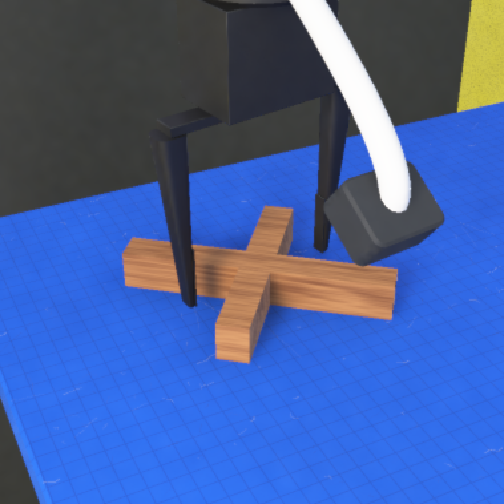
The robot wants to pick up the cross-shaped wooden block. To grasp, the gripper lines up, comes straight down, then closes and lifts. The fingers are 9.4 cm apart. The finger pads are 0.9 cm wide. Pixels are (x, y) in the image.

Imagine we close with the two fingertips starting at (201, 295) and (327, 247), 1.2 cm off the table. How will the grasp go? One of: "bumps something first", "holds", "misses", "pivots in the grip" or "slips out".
holds
